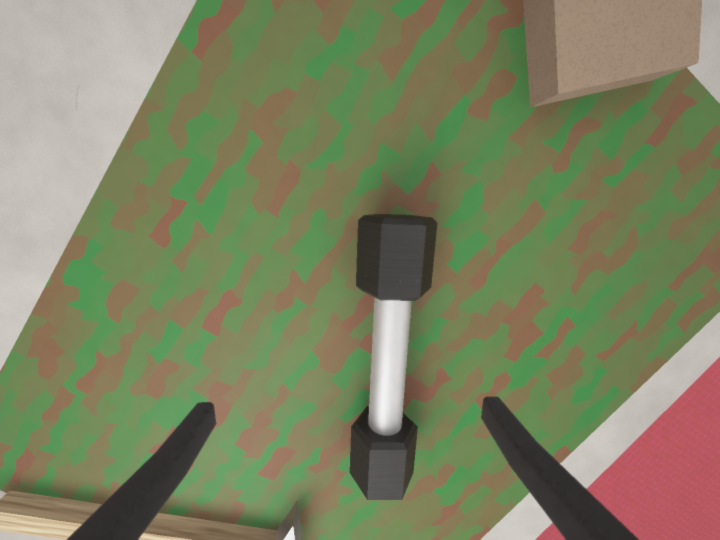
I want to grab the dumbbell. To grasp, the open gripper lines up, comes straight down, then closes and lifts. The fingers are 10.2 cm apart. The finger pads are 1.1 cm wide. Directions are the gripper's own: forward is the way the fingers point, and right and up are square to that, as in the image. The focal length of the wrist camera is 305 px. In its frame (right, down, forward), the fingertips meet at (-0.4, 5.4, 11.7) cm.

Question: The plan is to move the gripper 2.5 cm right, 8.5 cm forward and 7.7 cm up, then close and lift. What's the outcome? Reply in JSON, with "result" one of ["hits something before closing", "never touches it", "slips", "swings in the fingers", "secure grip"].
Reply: {"result": "never touches it"}

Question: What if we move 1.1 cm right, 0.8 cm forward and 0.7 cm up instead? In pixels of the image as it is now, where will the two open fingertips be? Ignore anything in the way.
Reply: (248, 385) and (501, 380)

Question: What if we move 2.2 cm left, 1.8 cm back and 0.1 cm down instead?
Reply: (119, 459) and (437, 451)
